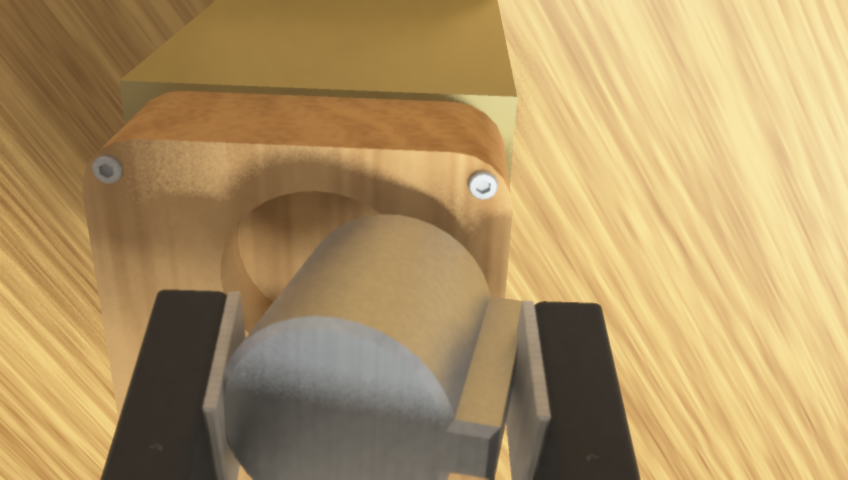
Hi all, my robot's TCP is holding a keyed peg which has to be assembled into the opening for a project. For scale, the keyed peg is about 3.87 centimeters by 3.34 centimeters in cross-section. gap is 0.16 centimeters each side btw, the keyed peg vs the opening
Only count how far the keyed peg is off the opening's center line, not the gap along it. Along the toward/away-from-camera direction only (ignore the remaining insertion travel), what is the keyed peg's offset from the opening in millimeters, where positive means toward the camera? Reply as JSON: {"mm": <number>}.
{"mm": 5.2}
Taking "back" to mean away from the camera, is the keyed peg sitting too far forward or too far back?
too far forward
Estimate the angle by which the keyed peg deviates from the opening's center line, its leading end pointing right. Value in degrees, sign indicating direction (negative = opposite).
10
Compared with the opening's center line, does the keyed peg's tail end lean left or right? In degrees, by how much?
10° left
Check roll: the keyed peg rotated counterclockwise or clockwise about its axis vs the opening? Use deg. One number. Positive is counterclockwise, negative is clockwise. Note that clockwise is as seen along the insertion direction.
-1
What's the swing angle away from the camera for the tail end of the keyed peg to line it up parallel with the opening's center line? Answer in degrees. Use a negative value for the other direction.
1
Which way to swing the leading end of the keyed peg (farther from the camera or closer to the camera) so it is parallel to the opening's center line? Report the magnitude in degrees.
1° closer
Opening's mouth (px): (319, 281)
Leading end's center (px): (396, 301)
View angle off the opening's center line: 31°
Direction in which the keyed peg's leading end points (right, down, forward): [0.20, -0.39, 0.90]
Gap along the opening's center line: 10.3 mm
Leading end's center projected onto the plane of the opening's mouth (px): (400, 273)
